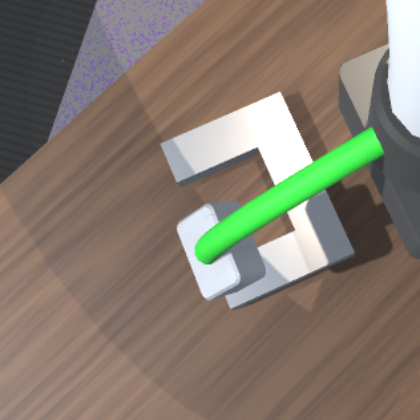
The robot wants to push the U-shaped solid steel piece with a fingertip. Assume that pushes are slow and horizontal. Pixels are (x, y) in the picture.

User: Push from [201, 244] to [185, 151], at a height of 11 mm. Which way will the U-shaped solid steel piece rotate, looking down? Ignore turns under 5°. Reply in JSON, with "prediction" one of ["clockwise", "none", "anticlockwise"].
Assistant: {"prediction": "clockwise"}
